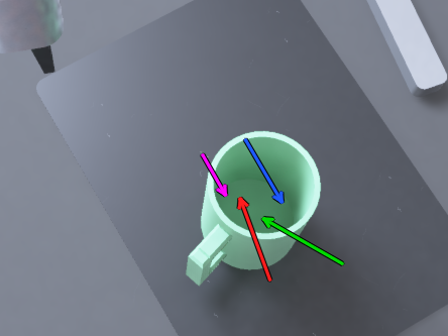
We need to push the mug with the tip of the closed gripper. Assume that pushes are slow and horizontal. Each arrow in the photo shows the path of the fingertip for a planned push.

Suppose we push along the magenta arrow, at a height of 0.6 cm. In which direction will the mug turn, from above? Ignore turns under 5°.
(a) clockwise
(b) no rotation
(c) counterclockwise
b
